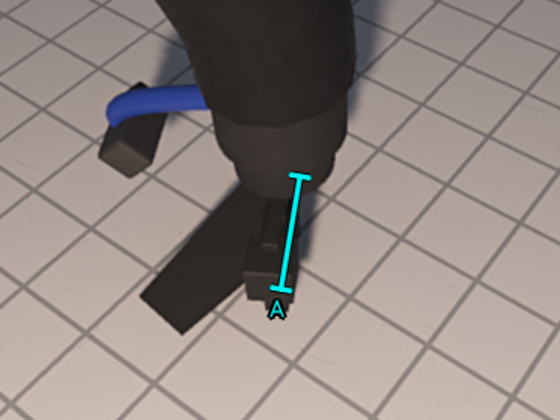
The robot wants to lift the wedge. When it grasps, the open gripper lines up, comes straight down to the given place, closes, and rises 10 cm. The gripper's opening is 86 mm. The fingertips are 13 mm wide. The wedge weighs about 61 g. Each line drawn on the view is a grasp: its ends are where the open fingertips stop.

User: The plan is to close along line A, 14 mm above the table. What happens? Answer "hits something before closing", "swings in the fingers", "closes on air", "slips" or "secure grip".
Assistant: slips
